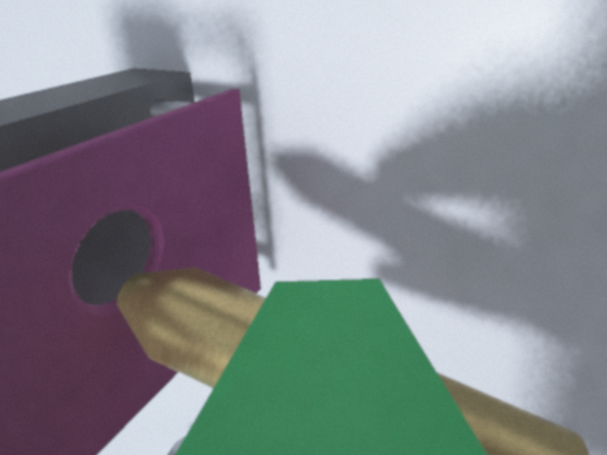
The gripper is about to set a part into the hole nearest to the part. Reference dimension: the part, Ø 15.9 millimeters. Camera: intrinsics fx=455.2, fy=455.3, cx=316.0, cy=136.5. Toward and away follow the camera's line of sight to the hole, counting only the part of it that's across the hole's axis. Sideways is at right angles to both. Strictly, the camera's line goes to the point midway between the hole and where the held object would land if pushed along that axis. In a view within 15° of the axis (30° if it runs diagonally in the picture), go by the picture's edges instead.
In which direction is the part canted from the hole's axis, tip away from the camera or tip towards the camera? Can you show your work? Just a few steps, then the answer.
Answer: If it were straight, the part would be seen about 46° from end-on
It's seen about 66° from end-on
Its tail end leans 66 - 46 = 20° away from the camera, so its tip points towards the camera
Final answer: towards

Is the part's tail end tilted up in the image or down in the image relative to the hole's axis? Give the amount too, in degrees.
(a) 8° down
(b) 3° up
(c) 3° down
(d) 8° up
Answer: c
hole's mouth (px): (121, 259)
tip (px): (129, 290)
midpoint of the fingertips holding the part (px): (330, 353)
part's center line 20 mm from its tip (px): (229, 336)
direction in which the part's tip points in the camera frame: [-0.93, -0.33, 0.19]
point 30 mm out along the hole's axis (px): (256, 308)
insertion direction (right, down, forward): [-0.87, -0.12, 0.47]
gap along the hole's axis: 2.8 mm
